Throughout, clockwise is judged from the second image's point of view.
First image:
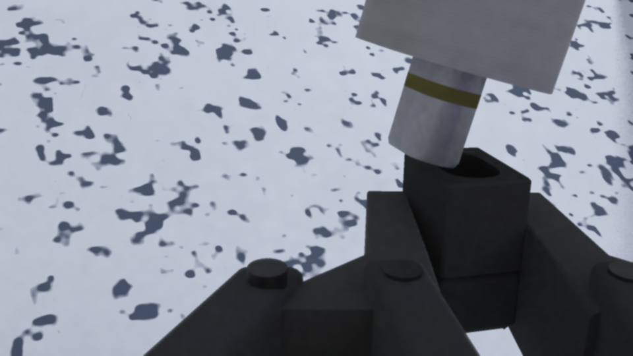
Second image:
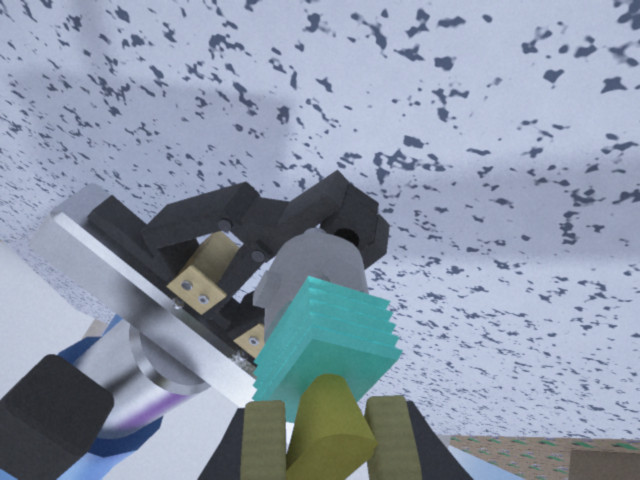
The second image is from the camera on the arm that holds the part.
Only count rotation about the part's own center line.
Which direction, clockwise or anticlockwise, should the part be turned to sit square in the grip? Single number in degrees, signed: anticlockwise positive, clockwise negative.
24
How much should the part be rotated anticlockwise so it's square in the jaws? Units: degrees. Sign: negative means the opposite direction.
24
